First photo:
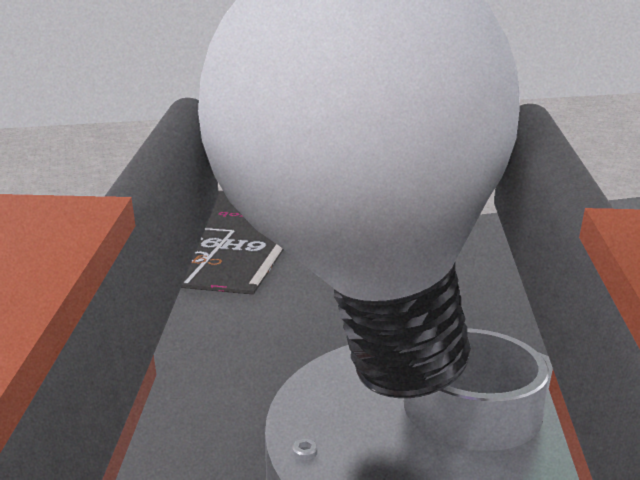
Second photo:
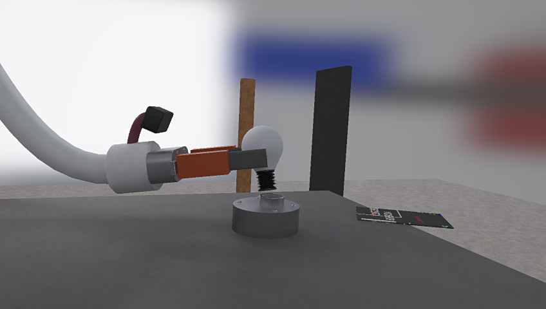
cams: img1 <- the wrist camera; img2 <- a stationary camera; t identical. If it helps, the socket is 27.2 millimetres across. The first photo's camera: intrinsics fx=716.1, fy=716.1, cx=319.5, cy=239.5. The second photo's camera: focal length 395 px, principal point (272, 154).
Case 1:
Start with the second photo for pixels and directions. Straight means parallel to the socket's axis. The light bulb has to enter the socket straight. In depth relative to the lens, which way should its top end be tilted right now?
Toward the lens
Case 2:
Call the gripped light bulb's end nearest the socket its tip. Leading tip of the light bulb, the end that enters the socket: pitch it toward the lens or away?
Away
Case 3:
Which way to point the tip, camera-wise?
Away from the camera.
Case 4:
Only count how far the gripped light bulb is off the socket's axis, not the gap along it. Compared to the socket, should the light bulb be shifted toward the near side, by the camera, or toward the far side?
Toward the near side, 15.5 mm.
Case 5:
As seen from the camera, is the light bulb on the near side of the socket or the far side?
far
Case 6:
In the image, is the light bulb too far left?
Yes
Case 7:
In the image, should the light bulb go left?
No
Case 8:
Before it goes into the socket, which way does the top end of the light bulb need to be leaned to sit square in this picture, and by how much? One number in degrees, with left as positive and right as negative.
-9°
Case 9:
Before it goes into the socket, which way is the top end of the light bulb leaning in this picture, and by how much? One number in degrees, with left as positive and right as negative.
9°
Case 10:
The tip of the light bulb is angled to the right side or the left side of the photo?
It is angled to the right side.
